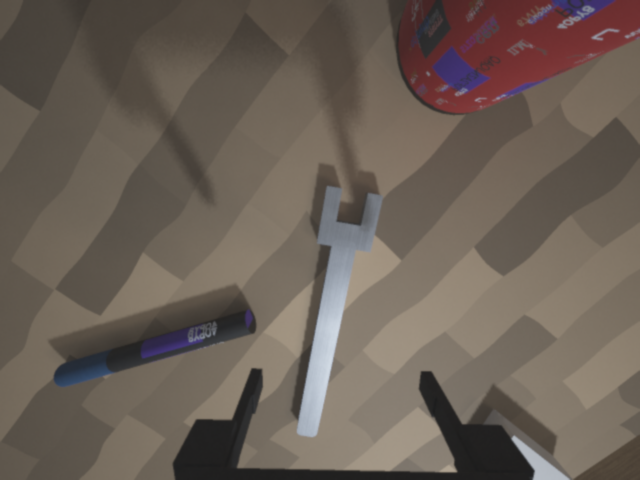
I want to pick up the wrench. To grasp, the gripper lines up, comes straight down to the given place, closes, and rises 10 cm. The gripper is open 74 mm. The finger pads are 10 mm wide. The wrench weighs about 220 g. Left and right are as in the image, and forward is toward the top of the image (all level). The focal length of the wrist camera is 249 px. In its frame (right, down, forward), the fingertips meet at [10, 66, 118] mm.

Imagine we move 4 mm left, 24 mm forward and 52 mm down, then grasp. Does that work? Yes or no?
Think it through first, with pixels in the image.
Open fingertips: [273, 285] and [387, 287]
Their height above the table: 5 mm
Way in: clear.
The fingers overlap it by 4 mm from their tips.
Width at the pads: 16 mm
Once gripped, the pads press on it about 5° from head-on.
Weight: about 220 g
Center of mass: [329, 313], 20 mm horizontally from the middle of where it's gripped
The pads can hold that.
Answer: Yes
